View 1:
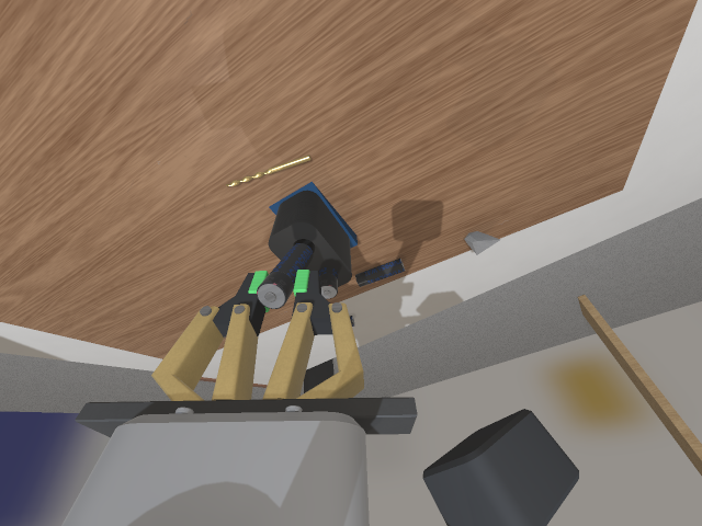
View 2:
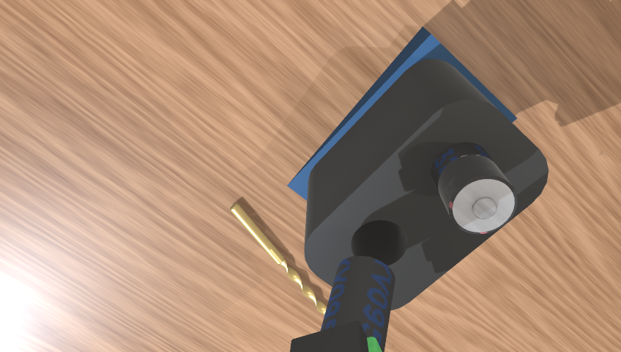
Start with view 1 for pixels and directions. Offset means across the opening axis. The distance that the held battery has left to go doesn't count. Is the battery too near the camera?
Yes
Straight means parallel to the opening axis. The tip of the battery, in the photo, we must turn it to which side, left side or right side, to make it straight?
left
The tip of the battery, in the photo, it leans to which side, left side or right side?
right
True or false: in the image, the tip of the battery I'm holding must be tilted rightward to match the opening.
False
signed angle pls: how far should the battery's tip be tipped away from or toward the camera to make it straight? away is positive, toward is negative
-15°
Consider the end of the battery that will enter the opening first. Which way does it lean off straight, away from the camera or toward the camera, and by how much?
Away from the camera, 15°
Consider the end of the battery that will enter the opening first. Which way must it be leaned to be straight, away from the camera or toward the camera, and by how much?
Toward the camera, 15°
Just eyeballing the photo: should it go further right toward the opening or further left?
It should go further right.
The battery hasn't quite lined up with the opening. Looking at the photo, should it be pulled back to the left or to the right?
It should be pulled back to the right.
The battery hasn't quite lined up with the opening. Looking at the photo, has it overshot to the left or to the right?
It has overshot to the left.
